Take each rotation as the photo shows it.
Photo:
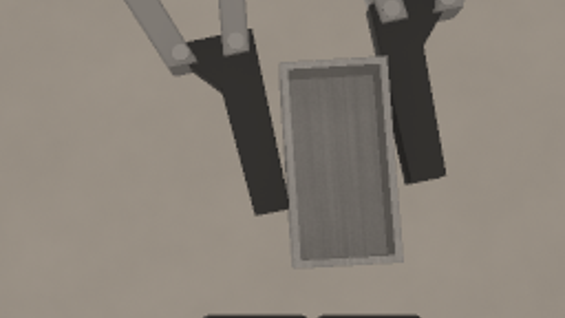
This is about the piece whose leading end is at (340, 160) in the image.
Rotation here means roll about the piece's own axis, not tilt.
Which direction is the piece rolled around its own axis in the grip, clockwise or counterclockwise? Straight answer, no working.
Clockwise
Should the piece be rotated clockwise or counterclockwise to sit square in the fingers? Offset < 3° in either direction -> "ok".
Counterclockwise
